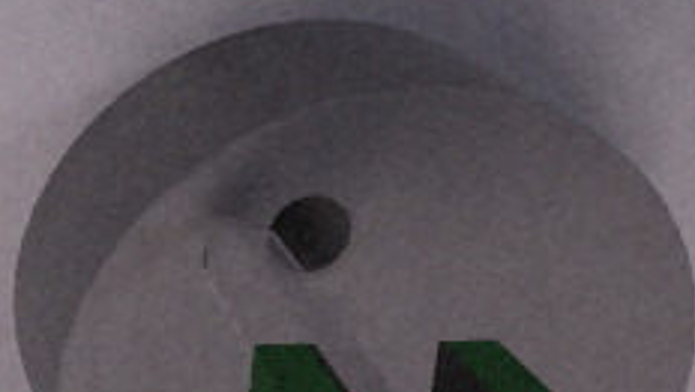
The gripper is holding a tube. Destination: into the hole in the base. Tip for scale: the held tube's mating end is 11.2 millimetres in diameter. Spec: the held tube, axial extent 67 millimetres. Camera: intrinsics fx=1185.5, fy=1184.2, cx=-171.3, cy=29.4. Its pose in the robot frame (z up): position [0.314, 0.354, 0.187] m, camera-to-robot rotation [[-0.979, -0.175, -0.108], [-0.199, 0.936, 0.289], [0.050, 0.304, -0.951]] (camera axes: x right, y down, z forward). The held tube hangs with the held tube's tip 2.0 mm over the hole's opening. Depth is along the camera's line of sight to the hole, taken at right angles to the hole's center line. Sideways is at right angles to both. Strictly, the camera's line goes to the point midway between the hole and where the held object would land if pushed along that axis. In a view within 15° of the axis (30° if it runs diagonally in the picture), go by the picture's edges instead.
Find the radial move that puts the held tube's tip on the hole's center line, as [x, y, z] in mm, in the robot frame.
[-15.6, 0.5, 0.0]

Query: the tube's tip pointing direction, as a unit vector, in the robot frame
[-0.01, -0.04, -1.00]

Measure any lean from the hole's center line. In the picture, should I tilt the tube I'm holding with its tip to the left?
Yes

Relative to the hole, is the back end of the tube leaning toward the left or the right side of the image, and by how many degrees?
Toward the left side, 2 degrees

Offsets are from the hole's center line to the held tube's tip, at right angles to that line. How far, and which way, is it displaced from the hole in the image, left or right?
9 mm left

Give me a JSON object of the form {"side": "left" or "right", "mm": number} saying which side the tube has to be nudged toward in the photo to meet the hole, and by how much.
{"side": "right", "mm": 9}

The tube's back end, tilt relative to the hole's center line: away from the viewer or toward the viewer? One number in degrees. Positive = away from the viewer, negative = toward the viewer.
1

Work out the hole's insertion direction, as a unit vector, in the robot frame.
[0.00, 0.00, -1.00]

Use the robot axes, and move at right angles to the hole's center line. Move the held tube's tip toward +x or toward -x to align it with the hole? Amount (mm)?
16 mm -x

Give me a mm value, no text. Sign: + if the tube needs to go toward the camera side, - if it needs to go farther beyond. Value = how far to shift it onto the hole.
-13

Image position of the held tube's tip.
(218, 224)

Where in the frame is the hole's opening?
(311, 237)

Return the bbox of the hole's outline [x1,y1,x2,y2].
[269, 198, 354, 275]

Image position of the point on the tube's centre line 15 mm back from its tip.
(256, 279)

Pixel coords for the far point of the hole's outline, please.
(335, 265)

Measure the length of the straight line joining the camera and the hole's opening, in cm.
19.2 cm

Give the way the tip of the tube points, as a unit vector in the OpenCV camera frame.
[-0.03, -0.34, 0.94]

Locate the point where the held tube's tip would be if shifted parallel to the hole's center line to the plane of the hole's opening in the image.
(213, 217)

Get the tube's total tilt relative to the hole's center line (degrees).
2
